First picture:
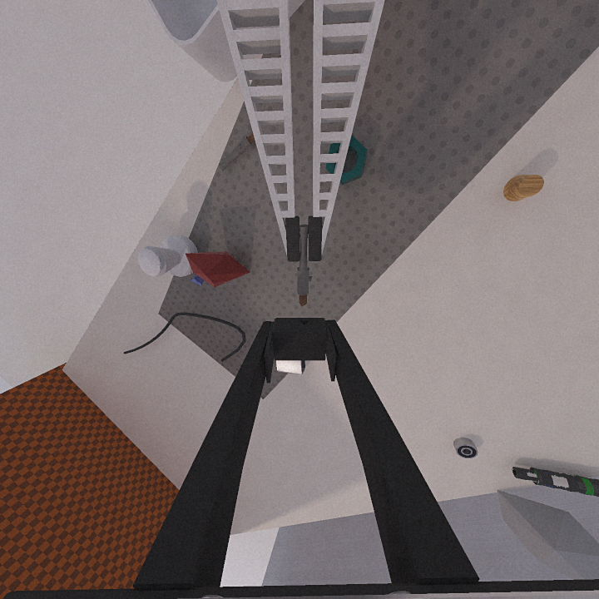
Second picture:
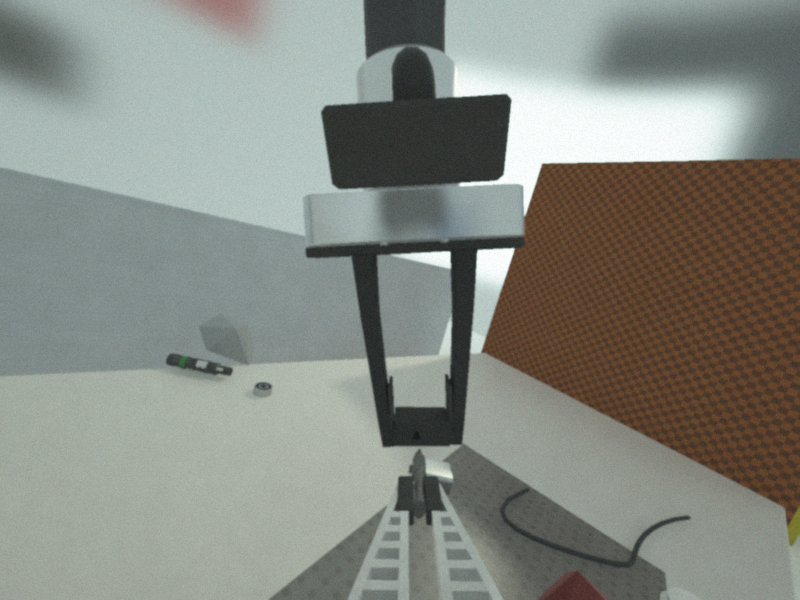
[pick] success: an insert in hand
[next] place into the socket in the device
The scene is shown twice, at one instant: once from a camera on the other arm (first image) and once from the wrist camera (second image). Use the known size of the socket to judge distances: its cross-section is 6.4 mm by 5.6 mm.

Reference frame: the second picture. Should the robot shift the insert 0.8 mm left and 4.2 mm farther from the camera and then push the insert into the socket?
Not yet. That move goes the wrong way. Roll the insert 10° counterclockwise, as seen from its back end. Shift the insert 0.8 mm left and 4.2 mm closer to the camera. Then push it straight in.
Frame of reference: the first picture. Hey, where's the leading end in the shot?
(302, 304)
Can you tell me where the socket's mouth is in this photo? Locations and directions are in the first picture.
(304, 322)
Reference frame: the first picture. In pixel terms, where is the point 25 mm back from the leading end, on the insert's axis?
(303, 269)
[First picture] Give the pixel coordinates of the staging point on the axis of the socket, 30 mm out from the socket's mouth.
(303, 280)
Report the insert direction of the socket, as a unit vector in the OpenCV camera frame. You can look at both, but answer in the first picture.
[0.03, 0.88, 0.47]
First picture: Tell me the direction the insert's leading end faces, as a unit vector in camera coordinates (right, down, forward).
[-0.01, 0.87, 0.49]
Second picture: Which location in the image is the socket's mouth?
(416, 436)
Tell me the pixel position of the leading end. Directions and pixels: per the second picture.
(419, 452)
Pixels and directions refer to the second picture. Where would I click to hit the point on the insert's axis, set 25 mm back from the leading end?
(419, 476)
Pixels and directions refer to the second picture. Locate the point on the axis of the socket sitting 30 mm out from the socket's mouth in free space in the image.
(418, 462)
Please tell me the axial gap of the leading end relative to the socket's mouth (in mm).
11.3
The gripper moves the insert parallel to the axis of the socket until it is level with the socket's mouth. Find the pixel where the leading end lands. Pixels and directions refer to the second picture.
(418, 443)
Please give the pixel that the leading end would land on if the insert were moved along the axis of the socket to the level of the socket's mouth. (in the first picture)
(302, 318)
